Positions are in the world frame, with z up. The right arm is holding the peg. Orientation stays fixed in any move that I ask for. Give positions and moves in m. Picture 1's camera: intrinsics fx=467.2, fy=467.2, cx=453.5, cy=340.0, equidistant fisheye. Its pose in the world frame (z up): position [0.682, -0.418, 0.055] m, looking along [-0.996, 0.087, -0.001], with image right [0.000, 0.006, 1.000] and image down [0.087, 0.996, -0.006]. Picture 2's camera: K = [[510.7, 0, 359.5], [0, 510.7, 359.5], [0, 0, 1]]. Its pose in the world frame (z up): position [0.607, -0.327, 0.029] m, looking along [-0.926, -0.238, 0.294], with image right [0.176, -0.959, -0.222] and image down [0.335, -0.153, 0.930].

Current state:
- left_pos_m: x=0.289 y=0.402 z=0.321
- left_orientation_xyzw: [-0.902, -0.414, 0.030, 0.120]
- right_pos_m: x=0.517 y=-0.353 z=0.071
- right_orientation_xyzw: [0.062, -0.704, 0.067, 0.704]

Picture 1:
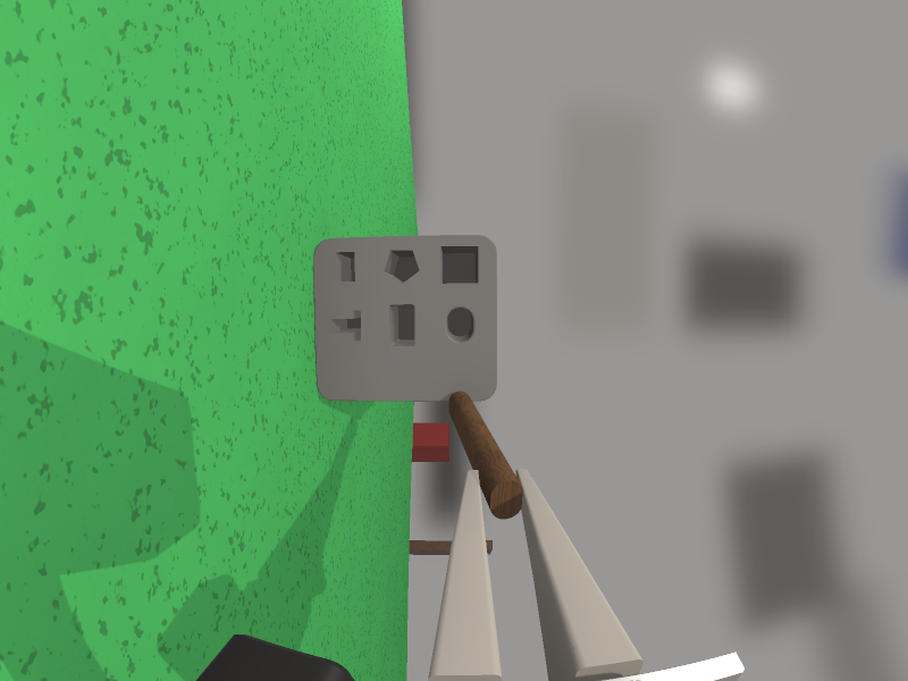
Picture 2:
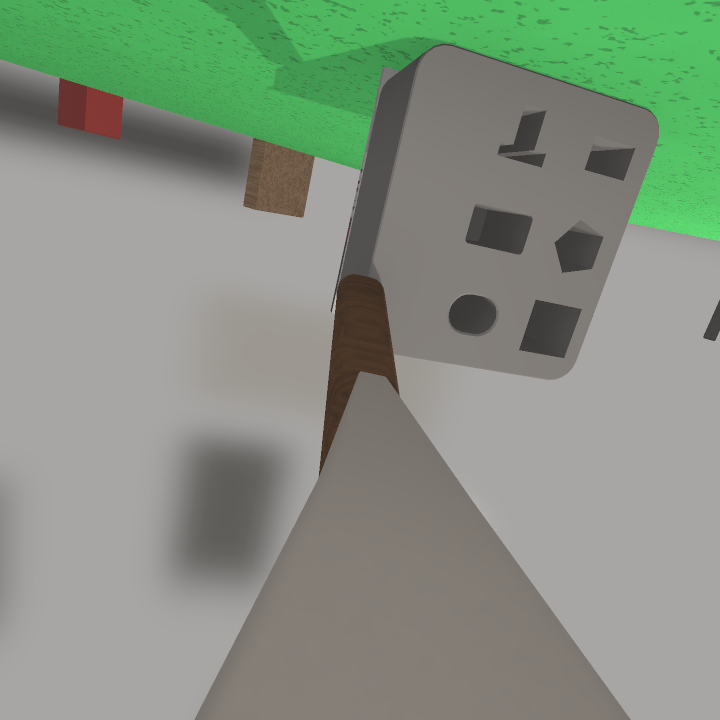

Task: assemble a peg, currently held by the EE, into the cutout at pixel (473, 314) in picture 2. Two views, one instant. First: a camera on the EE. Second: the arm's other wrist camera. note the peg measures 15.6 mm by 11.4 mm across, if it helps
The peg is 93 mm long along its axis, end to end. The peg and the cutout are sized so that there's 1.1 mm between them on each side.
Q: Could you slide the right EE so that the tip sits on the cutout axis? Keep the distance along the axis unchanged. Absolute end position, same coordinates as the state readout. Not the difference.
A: x=0.517 y=-0.394 z=0.071
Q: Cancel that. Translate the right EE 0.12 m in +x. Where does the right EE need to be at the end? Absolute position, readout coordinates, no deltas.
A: x=0.637 y=-0.353 z=0.071
